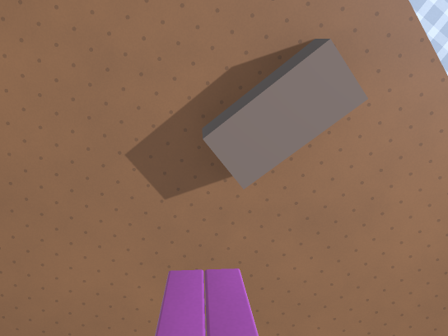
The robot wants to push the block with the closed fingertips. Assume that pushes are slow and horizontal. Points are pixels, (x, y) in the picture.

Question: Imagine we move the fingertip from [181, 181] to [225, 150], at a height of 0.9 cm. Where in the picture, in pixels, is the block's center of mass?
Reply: [279, 114]

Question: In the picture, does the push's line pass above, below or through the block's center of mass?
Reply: Through it

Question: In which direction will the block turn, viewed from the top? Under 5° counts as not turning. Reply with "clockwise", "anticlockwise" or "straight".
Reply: straight
